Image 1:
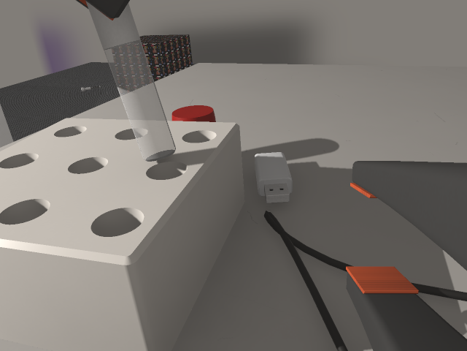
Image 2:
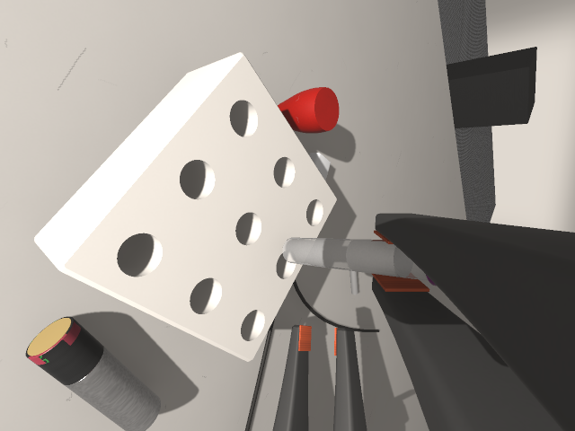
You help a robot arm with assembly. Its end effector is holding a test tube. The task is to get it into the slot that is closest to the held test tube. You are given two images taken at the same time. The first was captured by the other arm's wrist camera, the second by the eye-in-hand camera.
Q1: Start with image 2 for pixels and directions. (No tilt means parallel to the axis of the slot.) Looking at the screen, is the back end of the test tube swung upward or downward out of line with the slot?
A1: upward
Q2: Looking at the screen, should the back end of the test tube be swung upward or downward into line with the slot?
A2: downward
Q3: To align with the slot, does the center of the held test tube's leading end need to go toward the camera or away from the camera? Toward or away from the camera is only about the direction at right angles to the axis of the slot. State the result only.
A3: Away
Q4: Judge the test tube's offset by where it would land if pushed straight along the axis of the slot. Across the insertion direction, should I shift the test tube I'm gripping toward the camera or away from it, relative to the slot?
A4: I should shift it away from the camera.
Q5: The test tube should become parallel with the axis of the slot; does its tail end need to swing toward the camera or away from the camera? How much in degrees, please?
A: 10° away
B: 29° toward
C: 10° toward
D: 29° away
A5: A
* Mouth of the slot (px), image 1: (166, 170)
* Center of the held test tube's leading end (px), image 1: (160, 155)
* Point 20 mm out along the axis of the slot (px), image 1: (158, 118)
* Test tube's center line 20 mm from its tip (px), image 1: (143, 105)
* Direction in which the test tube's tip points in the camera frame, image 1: [0.25, 0.90, 0.34]
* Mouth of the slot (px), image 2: (286, 264)
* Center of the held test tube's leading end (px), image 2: (291, 250)
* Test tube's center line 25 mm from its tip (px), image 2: (326, 252)
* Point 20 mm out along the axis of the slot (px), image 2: (316, 274)
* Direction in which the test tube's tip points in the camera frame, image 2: [-0.62, 0.05, 0.79]
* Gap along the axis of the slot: 2.8 mm
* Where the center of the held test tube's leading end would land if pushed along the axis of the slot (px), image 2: (287, 249)
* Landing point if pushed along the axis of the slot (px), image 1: (161, 162)
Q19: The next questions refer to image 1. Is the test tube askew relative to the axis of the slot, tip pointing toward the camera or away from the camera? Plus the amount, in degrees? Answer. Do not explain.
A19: 8° toward
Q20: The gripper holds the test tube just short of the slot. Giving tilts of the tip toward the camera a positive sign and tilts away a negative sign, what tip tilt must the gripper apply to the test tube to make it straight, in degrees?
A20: -8°
